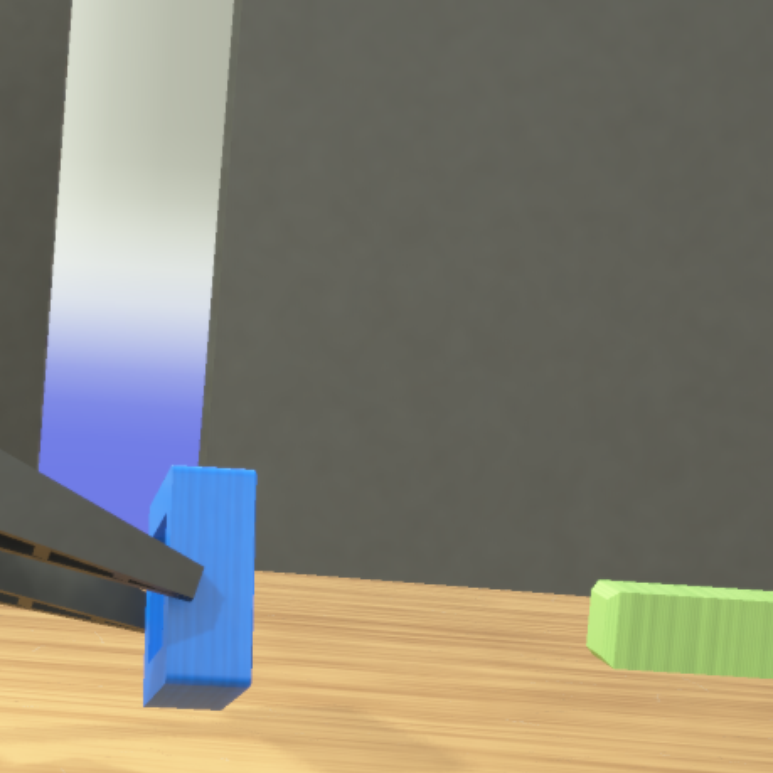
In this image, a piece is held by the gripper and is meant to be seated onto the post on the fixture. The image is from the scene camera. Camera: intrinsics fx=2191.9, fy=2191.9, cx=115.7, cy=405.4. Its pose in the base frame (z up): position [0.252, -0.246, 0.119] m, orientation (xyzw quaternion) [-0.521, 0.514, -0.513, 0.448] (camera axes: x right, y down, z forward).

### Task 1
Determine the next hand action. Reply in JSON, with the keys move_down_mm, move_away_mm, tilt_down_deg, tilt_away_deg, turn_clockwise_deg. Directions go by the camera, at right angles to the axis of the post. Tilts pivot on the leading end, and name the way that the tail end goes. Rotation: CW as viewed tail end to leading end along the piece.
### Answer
{"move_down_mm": 1.1, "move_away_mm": 10.8, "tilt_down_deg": -1, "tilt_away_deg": 1, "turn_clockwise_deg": 19}
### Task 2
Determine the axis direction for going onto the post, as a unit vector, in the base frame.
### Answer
[0.00, -1.00, 0.00]
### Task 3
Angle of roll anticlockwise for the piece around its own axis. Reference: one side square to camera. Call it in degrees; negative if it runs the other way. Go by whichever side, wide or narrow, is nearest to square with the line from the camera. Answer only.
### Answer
10
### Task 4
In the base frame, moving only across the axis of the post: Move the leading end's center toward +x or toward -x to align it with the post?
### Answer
+x
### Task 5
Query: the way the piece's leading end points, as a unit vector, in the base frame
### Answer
[0.02, -1.00, 0.01]
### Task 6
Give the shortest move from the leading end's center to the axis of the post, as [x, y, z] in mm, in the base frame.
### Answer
[10.5, 0.0, -2.8]
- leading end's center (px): (238, 594)
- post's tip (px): (596, 623)
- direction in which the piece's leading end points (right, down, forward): [1.00, 0.06, 0.08]
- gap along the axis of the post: 74.4 mm
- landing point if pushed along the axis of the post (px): (612, 618)
